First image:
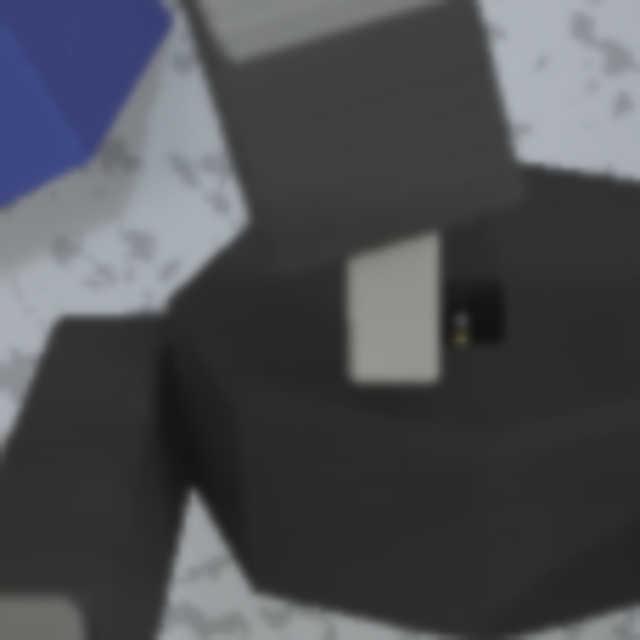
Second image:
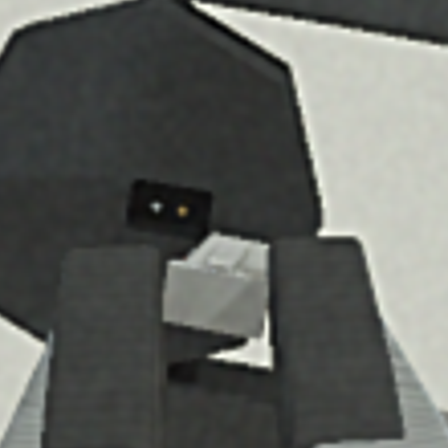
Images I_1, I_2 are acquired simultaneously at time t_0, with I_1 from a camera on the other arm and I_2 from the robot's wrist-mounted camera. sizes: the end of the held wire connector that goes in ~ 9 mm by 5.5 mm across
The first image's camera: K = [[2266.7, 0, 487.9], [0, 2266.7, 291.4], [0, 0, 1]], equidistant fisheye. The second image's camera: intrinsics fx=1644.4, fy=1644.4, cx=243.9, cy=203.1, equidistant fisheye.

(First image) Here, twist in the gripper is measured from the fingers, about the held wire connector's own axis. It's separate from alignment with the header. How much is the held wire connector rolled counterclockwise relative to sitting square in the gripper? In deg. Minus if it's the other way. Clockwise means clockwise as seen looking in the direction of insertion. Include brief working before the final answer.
Across its tip, its midline runs from [354, 357] to [438, 355]
Square in the fingers, that would run from [355, 360] to [437, 352]
So it's rolled about 12° clockwise
=> -12
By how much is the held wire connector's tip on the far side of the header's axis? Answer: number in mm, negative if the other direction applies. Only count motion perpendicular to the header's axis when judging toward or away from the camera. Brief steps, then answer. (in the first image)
Tip at [396, 356], header at [461, 311]
Gap along the axis ≈ 1.9 mm
Pushed straight in, it lands at [397, 382]
Its miss has a component of 69.1 px closer to the camera
Scale that way ≈ 7.25 px/mm
Offset = 69.1 / 7.25 = 9.5 mm
=> -9.5
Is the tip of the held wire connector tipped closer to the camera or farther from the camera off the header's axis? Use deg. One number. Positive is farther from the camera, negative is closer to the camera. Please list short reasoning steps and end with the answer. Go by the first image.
If it were straight, the held wire connector would be seen about 60° from end-on
It's seen about 68° from end-on
Its rear end leans 68 - 60 = 8° farther from the camera, so its tip points closer to the camera
=> -8
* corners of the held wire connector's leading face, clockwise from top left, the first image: [357, 332], [438, 330], [437, 382], [351, 384]
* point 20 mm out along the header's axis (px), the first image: [455, 44]
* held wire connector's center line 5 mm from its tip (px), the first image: [394, 285]
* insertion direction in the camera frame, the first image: [0.01, 0.88, 0.47]
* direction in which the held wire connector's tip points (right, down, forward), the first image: [0.02, 0.94, 0.35]
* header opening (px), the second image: [168, 210]
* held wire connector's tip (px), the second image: [245, 264]
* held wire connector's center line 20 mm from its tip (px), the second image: [215, 300]
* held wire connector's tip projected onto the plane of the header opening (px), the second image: [246, 260]
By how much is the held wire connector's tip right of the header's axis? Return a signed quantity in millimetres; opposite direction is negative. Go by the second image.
8.8
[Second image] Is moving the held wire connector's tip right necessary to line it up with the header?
no
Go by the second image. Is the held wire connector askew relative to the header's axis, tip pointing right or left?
right
